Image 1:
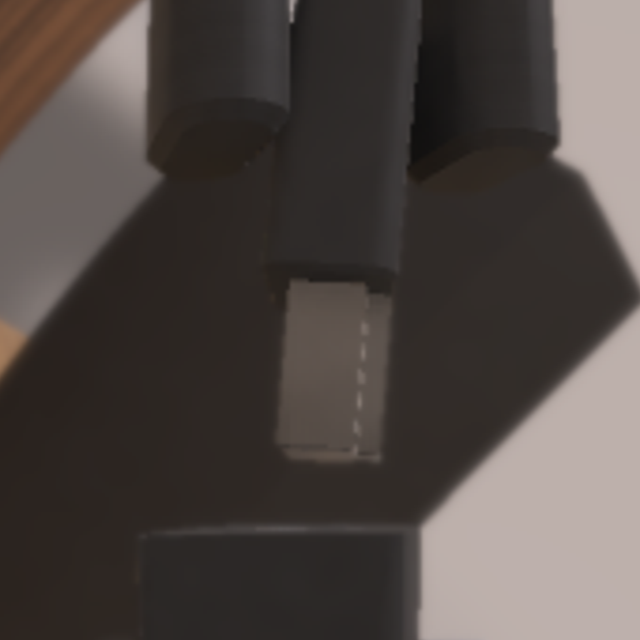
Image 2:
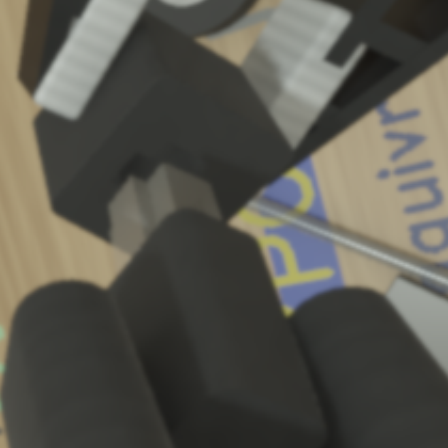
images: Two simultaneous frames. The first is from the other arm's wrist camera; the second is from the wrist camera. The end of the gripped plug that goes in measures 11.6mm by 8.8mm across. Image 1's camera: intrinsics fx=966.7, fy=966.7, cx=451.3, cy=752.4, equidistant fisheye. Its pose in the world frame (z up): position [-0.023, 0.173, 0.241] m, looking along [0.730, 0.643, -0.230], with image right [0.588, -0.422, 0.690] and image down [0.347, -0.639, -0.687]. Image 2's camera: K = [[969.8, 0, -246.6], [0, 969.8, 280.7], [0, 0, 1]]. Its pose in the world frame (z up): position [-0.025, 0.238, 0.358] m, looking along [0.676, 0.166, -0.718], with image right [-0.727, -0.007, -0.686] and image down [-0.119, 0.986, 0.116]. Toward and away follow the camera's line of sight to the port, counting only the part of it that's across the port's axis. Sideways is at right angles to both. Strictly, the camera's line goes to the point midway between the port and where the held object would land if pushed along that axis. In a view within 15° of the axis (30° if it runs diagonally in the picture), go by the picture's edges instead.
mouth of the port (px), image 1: (302, 527)
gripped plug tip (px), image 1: (319, 455)
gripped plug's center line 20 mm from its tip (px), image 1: (336, 245)
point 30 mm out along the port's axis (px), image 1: (307, 208)
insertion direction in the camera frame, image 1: [-0.02, 0.97, 0.26]
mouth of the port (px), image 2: (157, 185)
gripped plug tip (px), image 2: (158, 207)
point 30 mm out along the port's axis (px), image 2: (212, 324)
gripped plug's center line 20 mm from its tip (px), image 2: (180, 302)
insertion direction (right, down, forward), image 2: [0.13, -0.58, 0.80]
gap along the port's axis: 6.6 mm
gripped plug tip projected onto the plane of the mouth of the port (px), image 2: (148, 181)
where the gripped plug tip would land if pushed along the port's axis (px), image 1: (318, 527)

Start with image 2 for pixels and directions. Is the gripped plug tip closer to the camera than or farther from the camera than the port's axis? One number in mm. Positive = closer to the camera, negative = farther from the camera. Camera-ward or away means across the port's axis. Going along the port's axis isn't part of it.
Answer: +1.2

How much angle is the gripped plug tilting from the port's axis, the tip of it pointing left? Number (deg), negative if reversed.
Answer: -4

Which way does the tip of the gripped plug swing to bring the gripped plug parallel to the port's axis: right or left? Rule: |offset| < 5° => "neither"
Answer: neither

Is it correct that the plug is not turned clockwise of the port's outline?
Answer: Yes

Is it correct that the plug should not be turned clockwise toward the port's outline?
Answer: No
